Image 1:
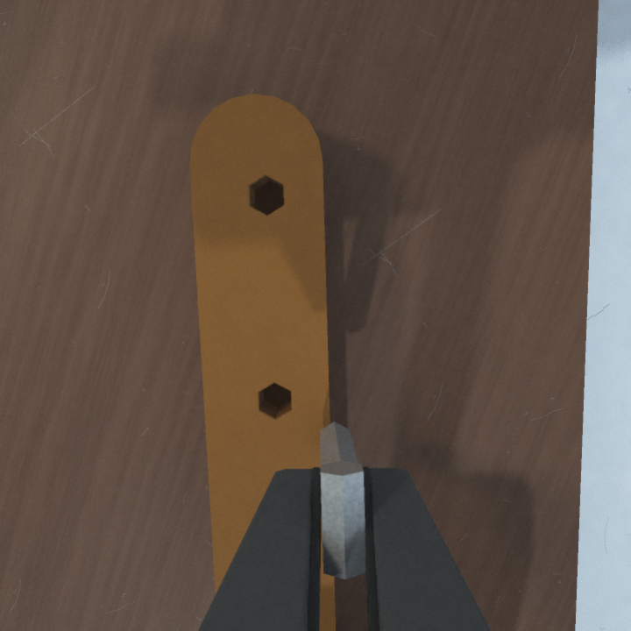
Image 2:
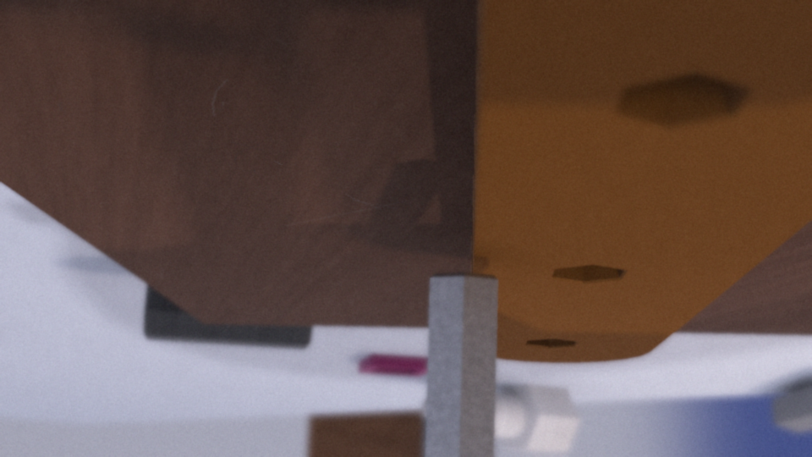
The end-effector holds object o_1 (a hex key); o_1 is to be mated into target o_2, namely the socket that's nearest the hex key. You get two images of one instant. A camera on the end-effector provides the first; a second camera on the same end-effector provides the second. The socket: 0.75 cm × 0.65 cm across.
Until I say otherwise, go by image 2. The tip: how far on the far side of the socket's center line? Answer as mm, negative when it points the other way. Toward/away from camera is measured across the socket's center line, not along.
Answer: -8.1
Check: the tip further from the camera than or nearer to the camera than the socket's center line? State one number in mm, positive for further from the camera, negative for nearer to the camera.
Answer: -8.1
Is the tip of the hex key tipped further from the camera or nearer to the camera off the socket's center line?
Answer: Nearer
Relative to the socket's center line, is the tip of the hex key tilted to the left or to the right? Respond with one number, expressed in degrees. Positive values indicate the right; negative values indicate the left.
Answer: 1
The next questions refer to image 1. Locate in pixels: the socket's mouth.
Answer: (275, 401)
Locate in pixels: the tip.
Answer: (334, 438)
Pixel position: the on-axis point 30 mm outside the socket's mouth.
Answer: (256, 461)
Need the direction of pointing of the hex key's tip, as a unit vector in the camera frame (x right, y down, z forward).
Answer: [0.00, -0.01, 1.00]
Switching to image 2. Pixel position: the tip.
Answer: (464, 276)
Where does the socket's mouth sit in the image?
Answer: (587, 274)
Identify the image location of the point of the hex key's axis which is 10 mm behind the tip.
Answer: (461, 390)
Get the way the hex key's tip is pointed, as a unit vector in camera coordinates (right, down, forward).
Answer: [0.04, -0.99, 0.16]
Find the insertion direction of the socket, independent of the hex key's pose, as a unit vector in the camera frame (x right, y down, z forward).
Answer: [0.03, -0.96, 0.28]
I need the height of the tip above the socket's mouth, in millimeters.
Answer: 2.0
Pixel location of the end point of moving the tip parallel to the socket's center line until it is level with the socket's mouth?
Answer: (464, 253)
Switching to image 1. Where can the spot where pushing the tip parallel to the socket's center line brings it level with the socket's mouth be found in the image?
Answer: (334, 434)
